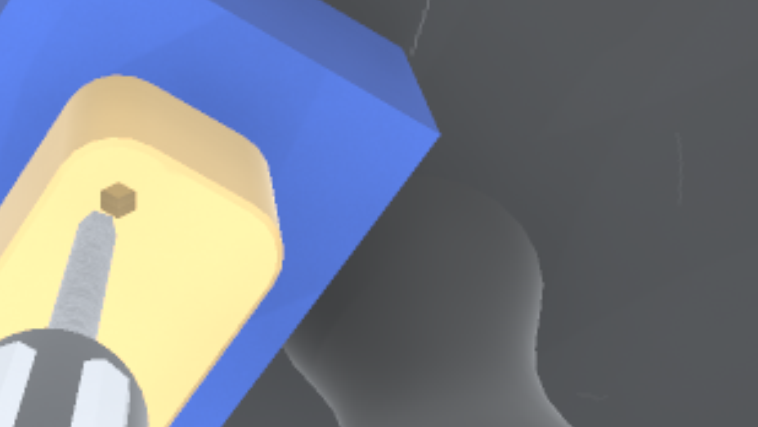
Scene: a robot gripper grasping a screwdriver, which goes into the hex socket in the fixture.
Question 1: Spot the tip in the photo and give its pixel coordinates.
[97, 228]

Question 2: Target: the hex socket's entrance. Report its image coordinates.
[118, 200]

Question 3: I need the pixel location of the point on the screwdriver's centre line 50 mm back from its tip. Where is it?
[72, 330]

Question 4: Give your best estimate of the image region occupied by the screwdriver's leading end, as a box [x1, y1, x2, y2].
[79, 210, 116, 246]

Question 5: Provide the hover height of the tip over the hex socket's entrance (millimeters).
9 mm

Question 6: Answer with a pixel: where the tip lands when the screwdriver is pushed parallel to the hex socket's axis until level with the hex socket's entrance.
[99, 202]

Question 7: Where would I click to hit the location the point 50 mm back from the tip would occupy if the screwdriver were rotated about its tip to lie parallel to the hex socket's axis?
[86, 417]

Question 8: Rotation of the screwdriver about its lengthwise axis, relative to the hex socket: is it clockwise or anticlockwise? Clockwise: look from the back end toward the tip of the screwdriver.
anticlockwise

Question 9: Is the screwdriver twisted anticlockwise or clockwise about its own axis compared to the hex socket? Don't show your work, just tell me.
anticlockwise

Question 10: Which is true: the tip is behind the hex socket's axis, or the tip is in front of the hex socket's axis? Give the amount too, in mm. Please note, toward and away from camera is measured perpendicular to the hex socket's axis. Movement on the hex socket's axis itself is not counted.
behind, 1 mm

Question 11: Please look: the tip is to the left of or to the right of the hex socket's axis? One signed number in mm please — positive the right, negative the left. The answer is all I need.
-3

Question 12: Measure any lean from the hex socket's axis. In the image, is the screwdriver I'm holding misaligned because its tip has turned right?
Yes

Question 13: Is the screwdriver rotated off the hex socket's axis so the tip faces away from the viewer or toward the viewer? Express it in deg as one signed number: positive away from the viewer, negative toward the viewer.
13
